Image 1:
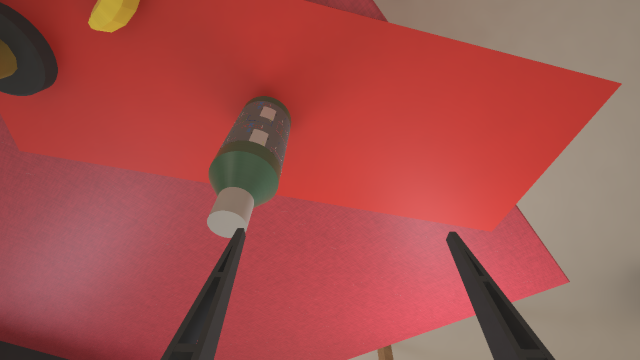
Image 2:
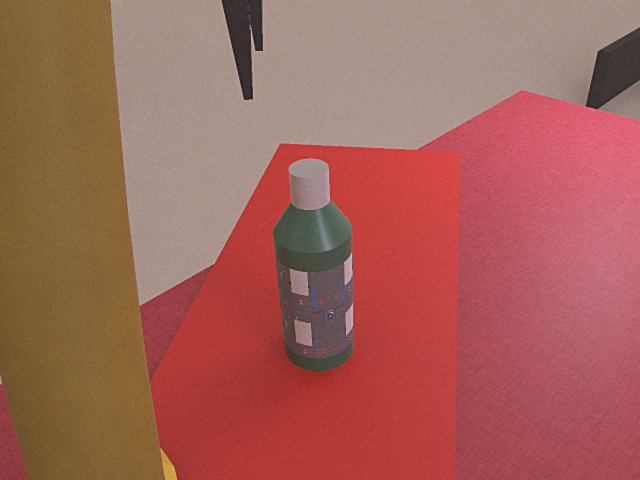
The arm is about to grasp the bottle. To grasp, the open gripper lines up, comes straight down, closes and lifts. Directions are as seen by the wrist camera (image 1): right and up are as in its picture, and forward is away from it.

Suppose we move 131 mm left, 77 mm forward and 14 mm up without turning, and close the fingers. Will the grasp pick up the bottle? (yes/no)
no

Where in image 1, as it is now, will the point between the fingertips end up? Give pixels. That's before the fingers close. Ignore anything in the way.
[168, 197]

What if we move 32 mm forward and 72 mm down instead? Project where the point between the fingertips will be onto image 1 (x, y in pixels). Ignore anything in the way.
[341, 340]

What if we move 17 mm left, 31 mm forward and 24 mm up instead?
[313, 184]
